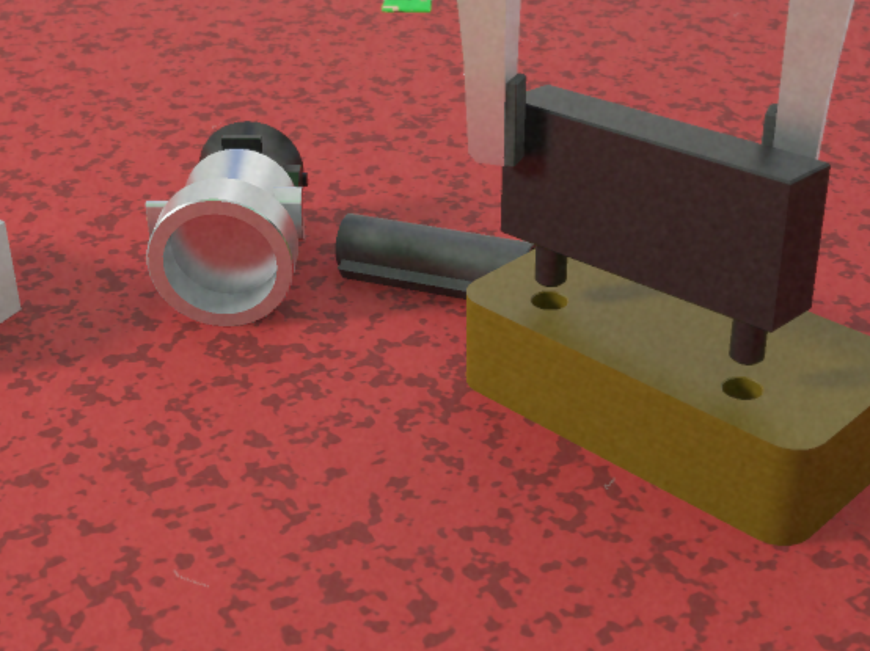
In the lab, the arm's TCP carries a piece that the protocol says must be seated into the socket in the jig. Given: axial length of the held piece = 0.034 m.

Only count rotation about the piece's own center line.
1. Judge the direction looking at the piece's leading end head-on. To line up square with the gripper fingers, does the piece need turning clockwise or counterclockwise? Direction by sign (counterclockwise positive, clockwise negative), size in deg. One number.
-23
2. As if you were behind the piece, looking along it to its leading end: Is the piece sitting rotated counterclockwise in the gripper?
no
